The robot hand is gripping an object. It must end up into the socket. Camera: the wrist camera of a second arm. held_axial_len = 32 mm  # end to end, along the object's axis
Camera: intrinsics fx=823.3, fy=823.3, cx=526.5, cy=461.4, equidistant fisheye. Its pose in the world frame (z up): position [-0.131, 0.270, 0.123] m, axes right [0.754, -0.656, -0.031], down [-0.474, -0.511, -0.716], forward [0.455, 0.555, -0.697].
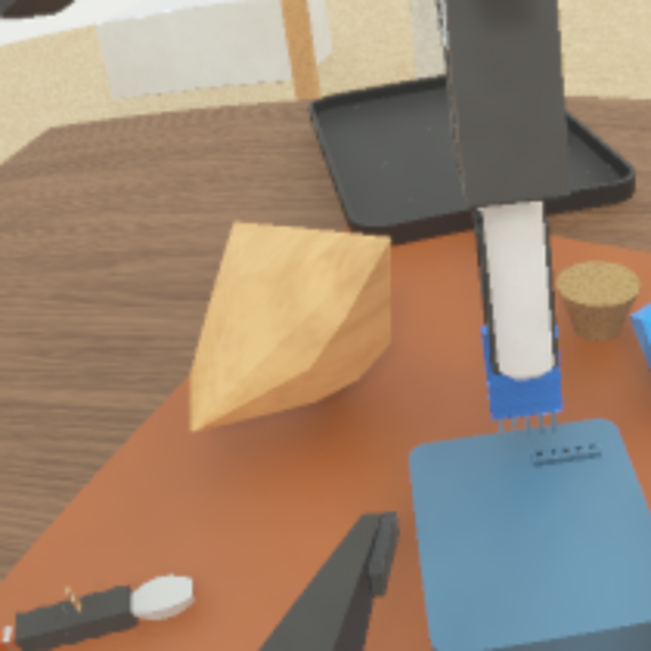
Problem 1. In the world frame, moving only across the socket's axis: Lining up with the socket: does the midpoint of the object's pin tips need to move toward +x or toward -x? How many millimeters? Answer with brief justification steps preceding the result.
Move to the right ≈ 9.8 mm, along [0.75, -0.66, 0.00]
Move away from the viewer ≈ -5.1 mm, along [0.66, 0.75, 0.00]
x: 9.8 × 0.75 + -5.1 × 0.66 = 4.0 mm
Answer: +x, 4.0 mm
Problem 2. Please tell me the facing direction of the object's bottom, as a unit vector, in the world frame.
[-0.09, -0.17, -0.98]
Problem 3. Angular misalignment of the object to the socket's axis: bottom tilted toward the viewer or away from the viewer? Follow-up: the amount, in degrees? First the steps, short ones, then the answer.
Bottom at [528, 434]
10 mm back along its center line: [525, 401]
If it were straight, that would be at [527, 406]
The difference has a component of 4.7 px away from the viewer
At about 2.5 px/mm, that's 4.7 / 2.5 = 1.9 mm
Its upper end leans asin(1.9 / 10) = 11° that way, so its bottom points toward the viewer
Answer: Toward, 11 degrees
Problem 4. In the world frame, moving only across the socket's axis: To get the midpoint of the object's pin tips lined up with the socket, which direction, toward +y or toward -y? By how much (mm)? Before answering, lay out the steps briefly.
Move to the right ≈ 9.8 mm, along [0.75, -0.66, 0.00]
Move away from the viewer ≈ -5.1 mm, along [0.66, 0.75, 0.00]
y: 9.8 × -0.66 + -5.1 × 0.75 = -10.3 mm
Answer: -y, 10.3 mm
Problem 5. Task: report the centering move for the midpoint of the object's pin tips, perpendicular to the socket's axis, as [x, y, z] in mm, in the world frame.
[4.0, -10.3, 0.0]
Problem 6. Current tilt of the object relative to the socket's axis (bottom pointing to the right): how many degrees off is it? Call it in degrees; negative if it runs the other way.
3
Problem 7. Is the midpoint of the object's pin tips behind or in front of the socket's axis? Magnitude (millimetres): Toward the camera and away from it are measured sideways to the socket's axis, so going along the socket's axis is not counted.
Behind, 5.1 mm
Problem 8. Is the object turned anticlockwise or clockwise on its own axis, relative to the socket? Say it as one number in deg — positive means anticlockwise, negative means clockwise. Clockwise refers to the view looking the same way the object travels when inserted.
-2
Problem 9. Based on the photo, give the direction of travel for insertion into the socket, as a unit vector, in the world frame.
[0.00, 0.00, -1.00]
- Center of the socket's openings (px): [565, 449]
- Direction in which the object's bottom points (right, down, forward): [0.08, 0.83, 0.55]
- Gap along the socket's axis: 0.9 mm
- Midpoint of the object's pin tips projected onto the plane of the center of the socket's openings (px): [528, 437]
